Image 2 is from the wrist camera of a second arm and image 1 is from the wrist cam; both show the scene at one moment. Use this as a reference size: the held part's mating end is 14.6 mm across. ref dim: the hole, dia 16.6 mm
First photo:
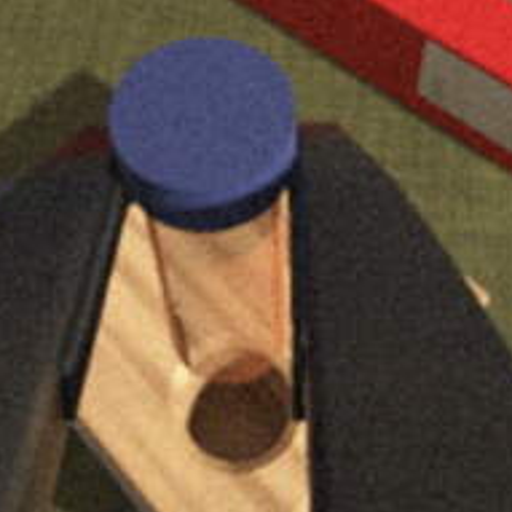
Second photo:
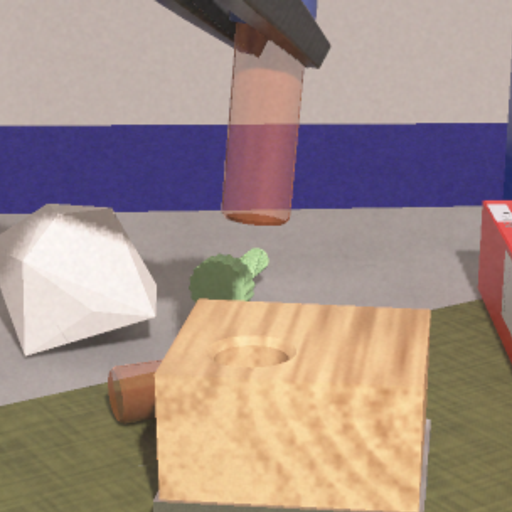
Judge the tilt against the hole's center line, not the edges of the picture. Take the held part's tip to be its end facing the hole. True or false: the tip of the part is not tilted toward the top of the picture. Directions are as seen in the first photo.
True
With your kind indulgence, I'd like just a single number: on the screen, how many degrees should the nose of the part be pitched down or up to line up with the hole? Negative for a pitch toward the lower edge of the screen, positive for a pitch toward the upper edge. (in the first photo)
+7°
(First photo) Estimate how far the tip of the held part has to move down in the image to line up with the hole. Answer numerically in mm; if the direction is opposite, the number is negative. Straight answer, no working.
+1.0
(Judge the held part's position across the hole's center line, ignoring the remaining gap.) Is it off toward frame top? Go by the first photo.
Yes
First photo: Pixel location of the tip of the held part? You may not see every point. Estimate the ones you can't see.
(228,330)
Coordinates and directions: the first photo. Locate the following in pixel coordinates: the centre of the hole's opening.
(235,399)
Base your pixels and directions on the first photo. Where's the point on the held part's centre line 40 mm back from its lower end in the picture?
(207,154)
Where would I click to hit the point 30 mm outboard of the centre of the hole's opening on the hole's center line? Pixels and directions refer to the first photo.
(224,337)
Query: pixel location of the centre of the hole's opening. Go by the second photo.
(251,351)
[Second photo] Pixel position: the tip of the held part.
(255,219)
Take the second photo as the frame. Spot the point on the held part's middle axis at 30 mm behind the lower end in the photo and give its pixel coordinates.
(267,75)
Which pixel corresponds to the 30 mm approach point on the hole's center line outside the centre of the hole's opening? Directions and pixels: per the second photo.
(249,218)
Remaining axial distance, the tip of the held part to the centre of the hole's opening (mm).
29.9 mm
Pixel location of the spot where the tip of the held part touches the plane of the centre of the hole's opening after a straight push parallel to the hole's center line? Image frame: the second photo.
(256,350)
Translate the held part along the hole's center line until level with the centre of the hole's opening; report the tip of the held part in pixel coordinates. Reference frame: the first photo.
(239,392)
